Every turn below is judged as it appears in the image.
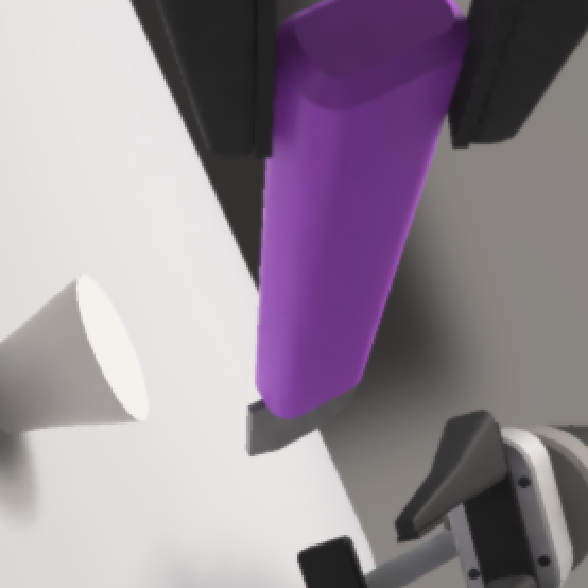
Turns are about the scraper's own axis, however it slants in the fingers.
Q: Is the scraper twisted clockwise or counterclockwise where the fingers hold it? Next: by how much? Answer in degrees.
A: Counterclockwise, 26°
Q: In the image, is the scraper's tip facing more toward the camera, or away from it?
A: Away
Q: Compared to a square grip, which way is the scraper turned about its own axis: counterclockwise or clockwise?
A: Counterclockwise
